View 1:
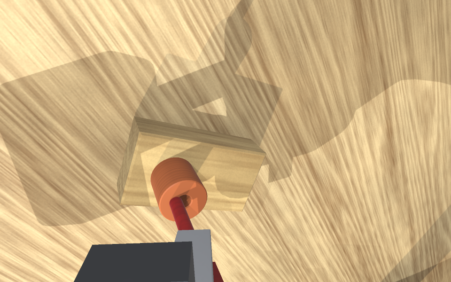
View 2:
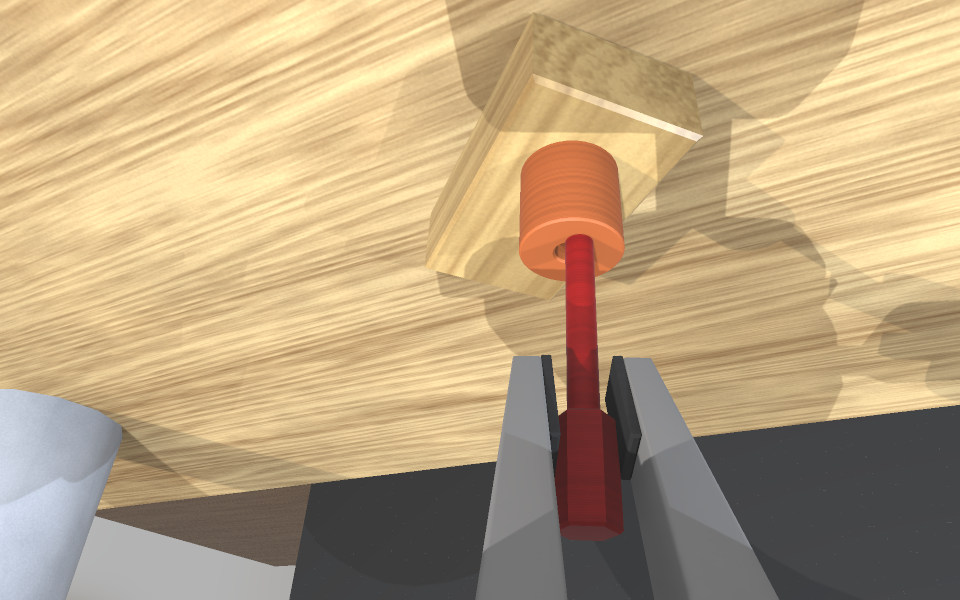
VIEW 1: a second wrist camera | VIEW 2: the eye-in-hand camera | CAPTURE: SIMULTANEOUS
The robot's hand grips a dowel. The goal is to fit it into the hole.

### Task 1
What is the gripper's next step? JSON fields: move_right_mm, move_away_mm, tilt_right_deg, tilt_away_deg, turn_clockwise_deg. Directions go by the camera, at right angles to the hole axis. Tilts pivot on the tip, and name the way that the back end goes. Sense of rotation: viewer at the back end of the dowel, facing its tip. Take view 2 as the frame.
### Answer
{"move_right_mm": -1.5, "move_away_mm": 3.3, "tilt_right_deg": 1, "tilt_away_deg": 1, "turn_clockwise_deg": 0}
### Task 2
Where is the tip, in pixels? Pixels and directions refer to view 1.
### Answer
(175, 202)
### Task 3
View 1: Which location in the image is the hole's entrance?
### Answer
(184, 202)
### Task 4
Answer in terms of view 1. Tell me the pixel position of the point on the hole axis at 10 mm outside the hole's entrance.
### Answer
(191, 217)
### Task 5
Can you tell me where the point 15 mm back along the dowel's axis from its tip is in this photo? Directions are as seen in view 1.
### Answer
(185, 227)
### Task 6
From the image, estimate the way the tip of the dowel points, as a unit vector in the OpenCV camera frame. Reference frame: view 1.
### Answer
[-0.36, -0.43, 0.83]
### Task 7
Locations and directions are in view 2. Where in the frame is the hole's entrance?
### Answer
(571, 252)
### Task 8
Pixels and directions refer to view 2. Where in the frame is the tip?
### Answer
(579, 243)
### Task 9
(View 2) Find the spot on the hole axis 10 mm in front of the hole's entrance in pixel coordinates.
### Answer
(572, 296)
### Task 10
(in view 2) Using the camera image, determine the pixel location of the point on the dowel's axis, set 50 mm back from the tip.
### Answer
(586, 513)
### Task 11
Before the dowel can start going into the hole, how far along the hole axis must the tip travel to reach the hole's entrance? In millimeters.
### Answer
0.2 mm
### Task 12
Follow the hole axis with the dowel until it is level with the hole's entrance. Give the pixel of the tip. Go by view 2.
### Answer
(579, 242)
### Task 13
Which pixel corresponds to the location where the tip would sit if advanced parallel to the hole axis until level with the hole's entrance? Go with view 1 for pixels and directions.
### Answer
(175, 202)
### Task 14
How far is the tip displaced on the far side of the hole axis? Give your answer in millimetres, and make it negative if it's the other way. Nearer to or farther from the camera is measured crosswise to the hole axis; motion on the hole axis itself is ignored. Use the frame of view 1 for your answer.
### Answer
-1.9
